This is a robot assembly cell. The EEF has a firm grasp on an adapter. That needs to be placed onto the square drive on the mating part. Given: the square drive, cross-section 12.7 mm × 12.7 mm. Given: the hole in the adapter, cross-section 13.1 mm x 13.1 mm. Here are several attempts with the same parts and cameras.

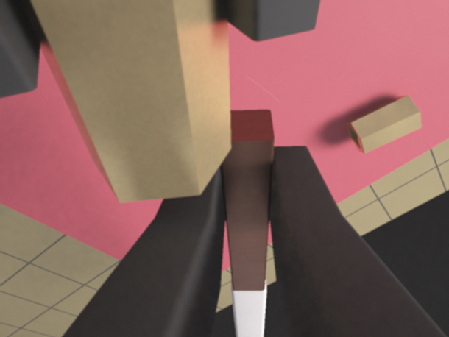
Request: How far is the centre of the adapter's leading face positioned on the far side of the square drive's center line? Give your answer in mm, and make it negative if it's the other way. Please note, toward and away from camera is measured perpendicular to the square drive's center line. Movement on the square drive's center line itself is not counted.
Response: -12

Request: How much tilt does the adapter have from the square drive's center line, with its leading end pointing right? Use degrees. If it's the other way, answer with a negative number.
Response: -2

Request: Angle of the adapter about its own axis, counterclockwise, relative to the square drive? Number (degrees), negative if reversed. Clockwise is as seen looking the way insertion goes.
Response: 8

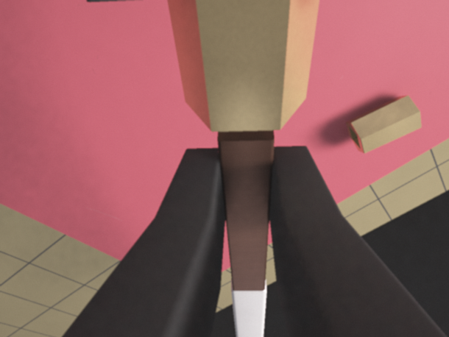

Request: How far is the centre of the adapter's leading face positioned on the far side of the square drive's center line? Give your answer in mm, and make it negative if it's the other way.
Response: 0

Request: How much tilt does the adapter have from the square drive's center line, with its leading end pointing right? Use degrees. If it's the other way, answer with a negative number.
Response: 0

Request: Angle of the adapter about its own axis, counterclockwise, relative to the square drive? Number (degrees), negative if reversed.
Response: 0

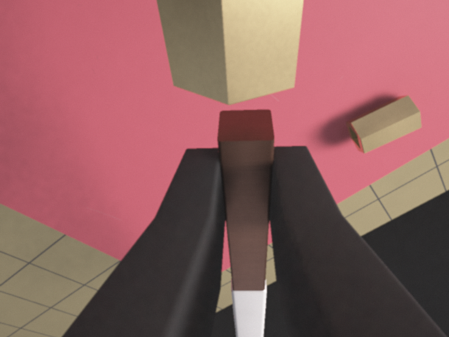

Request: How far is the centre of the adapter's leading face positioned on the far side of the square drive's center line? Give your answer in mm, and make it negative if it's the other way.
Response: 0

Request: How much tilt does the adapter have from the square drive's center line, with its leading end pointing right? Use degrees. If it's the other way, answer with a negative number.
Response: 0

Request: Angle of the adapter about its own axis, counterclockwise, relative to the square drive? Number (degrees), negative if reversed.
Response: 25

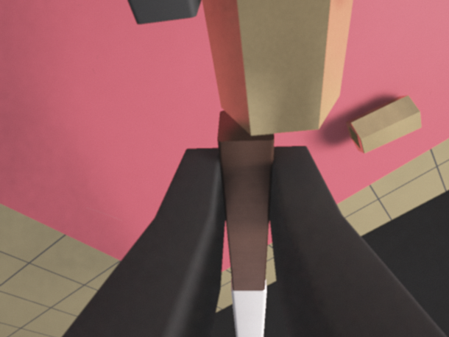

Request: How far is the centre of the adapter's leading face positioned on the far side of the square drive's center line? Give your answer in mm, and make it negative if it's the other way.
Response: 2

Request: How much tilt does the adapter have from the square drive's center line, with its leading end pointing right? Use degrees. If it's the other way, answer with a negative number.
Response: 5

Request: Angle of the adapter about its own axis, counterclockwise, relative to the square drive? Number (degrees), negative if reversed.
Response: 0

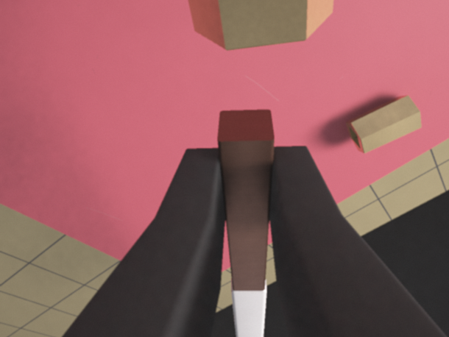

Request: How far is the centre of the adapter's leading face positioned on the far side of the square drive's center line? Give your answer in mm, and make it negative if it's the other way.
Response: 3

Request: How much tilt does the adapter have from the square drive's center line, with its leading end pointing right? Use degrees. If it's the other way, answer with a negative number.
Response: 5

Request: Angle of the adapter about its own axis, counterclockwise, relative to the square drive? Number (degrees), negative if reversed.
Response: 0

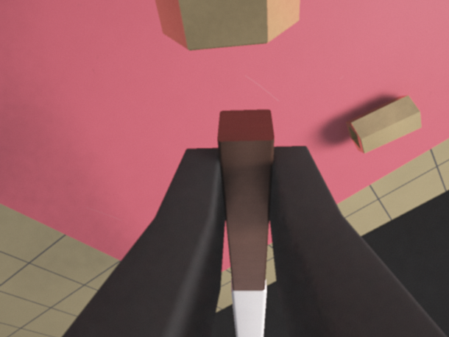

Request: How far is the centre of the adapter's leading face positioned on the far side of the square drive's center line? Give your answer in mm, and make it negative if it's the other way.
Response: 3

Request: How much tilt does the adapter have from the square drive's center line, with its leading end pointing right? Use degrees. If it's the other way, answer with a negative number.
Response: 3

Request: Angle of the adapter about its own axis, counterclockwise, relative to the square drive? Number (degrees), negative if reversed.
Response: 0
